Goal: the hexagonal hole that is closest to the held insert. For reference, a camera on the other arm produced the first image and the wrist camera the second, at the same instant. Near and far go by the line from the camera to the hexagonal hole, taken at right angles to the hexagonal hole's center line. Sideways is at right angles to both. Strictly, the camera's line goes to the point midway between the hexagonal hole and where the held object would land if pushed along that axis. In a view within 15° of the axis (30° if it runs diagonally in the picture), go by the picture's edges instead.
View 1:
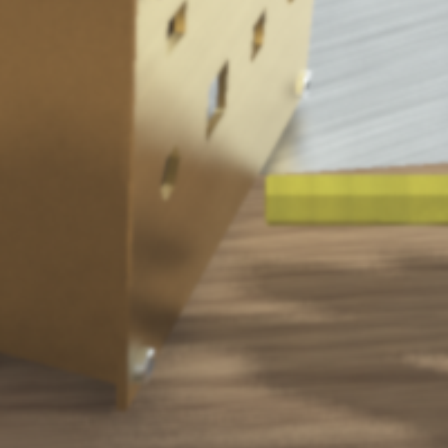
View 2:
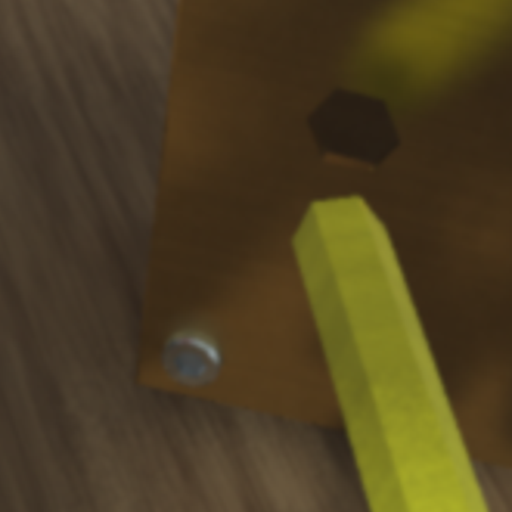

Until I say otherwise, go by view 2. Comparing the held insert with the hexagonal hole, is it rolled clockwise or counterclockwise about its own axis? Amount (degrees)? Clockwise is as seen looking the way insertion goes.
14° counterclockwise
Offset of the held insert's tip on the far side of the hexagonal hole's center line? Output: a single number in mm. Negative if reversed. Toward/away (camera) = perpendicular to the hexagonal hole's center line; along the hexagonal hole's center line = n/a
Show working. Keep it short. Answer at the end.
View 2: leading end at (338, 231), hexagonal hole at (353, 130)
View 1: leading end at (265, 200), hexagonal hole at (170, 172)
Let g be the gap along the axis, d the offset away from view 2's camera, and s the offset to the right in view 2
s ≈ 1.3 mm
In view 2 it looks 8.6 mm out along the axis: 0.48 g + 0.88 d - 0.01 s = 8.6
In view 1 it looks 14.5 mm out along the axis: 0.97 g + 0.13 d + 0.22 s = 14.5
Solving: g = 14.4 mm, d = 1.9 mm
So: +1.9
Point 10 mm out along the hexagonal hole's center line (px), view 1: (234, 186)
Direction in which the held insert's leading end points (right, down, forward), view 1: [-0.99, 0.00, 0.14]
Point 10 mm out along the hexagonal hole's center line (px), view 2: (336, 183)
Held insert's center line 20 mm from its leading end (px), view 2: (381, 363)
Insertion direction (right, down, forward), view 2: [0.03, -0.63, 0.77]
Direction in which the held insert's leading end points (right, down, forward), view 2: [-0.28, -0.64, 0.72]
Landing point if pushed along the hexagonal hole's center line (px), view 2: (362, 152)
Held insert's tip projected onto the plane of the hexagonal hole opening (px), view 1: (172, 180)
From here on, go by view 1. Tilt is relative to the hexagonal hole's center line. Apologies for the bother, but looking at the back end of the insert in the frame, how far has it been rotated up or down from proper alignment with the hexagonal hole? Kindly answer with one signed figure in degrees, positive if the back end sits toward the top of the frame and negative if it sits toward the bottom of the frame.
+12°
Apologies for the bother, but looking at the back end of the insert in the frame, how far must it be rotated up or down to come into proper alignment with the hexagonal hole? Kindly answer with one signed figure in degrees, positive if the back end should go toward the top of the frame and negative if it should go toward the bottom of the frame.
-12°
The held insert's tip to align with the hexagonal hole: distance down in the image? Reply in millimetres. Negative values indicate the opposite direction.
-1.0
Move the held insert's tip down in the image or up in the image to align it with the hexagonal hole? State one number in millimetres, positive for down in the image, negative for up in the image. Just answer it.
-1.0
